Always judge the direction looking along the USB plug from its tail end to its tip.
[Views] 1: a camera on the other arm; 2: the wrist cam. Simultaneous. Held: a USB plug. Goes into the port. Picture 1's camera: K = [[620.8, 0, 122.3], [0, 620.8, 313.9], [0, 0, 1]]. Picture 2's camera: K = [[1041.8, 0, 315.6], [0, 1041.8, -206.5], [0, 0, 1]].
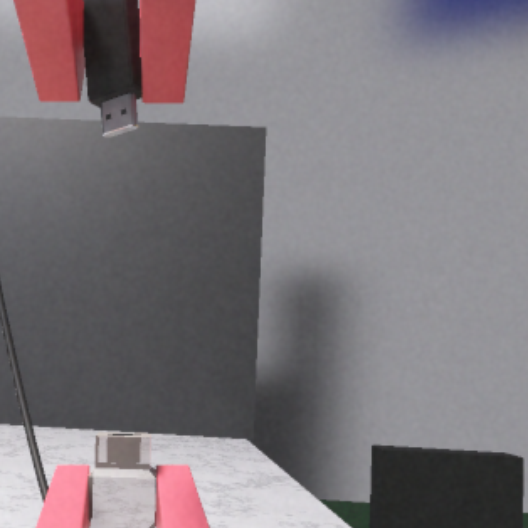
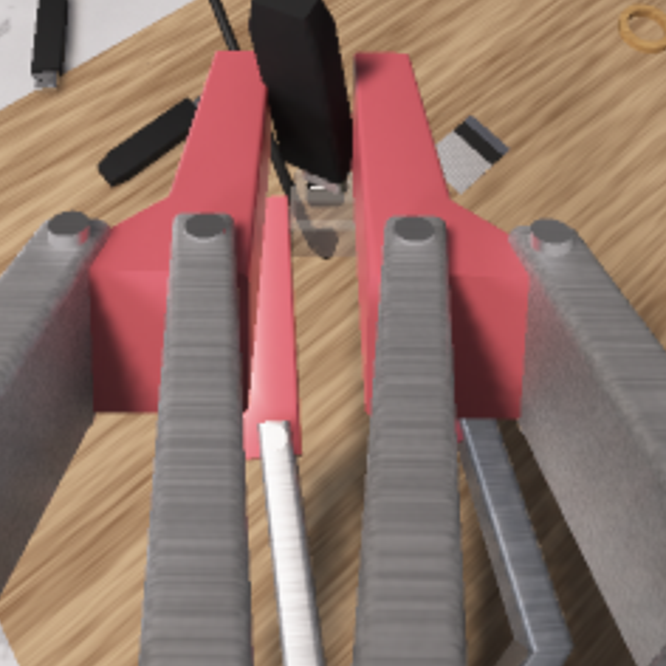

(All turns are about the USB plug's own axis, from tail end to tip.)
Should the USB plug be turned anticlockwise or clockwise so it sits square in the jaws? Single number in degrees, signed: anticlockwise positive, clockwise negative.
27.3

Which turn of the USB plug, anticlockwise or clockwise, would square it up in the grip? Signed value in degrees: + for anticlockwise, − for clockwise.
27.3
